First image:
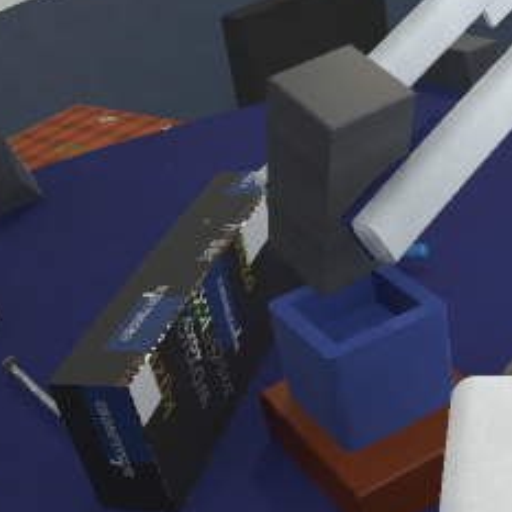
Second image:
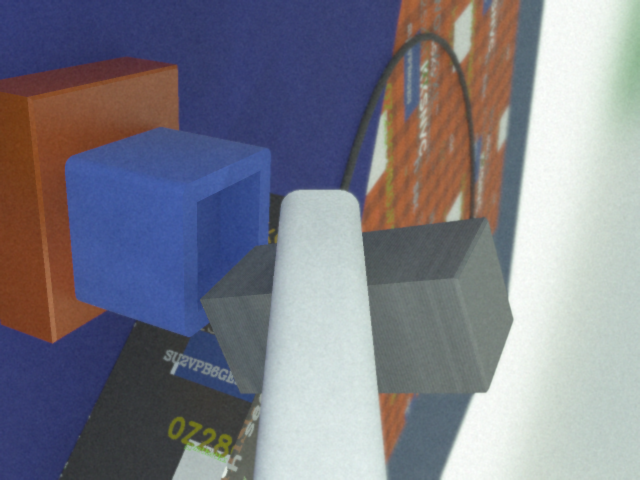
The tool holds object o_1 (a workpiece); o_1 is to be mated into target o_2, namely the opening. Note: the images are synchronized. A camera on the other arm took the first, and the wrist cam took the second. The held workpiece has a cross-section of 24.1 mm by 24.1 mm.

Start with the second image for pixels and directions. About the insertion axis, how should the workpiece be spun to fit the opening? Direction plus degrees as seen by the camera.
CW 8°

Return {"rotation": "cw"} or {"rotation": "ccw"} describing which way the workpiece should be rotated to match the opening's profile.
{"rotation": "cw"}

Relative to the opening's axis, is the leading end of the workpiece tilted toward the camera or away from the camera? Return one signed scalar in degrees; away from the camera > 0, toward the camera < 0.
11

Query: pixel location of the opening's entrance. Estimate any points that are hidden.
(230, 238)

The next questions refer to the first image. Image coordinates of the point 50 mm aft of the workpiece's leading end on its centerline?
(339, 105)

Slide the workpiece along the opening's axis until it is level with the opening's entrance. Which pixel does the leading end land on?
(335, 274)

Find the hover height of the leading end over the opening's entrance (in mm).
6.8 mm

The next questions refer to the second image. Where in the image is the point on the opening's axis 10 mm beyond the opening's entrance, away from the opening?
(268, 249)

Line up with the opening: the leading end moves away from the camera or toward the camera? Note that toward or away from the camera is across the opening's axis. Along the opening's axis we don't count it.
toward

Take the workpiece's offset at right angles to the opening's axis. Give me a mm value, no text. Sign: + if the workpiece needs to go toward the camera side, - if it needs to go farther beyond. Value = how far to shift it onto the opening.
5.2

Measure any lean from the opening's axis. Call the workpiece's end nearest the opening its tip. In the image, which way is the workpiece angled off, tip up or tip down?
Tip down

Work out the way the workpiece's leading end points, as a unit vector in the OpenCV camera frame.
[-0.86, 0.11, 0.50]

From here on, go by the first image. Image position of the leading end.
(331, 253)

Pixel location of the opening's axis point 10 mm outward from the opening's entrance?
(348, 270)

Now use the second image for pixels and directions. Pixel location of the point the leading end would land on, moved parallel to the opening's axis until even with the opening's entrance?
(220, 309)

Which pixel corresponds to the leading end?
(246, 317)

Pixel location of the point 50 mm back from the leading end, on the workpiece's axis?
(455, 303)

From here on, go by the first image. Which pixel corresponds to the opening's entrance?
(354, 303)

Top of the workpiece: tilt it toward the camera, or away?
Away
